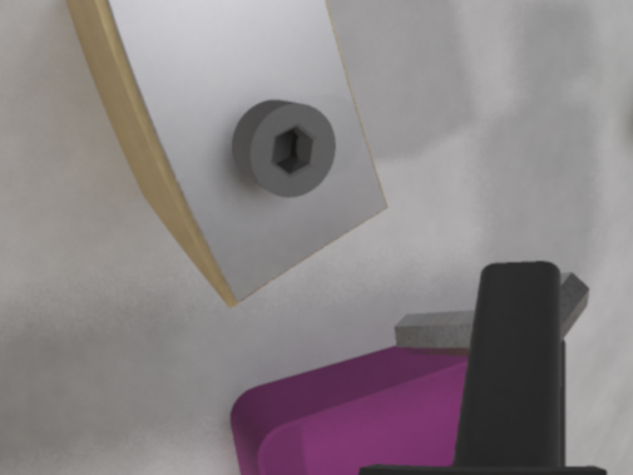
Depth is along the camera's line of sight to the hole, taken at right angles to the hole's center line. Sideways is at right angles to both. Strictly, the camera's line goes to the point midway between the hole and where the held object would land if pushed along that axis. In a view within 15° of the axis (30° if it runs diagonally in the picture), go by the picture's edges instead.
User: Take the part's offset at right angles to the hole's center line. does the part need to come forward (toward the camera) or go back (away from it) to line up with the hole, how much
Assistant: forward, 33.7 mm
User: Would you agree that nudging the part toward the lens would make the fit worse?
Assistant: No
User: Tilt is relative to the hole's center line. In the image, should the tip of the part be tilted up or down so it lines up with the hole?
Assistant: up
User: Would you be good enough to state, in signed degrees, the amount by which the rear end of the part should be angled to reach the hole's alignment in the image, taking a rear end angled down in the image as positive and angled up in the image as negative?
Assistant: +21.7°
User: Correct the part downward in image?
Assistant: No
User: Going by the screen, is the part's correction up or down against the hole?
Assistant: The correction is up on the screen.
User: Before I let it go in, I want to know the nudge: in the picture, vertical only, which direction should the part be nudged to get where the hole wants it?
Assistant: Up
